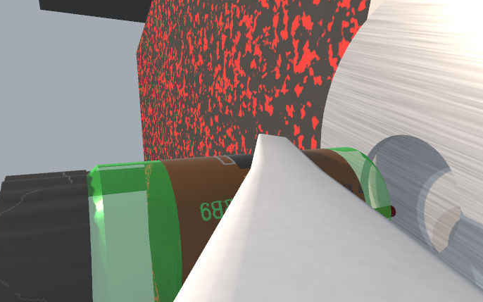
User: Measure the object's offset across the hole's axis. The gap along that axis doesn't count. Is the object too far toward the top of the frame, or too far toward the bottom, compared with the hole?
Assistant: Too far toward the top

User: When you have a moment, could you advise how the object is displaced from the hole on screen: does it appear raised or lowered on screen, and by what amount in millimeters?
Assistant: Raised, 0.9 mm
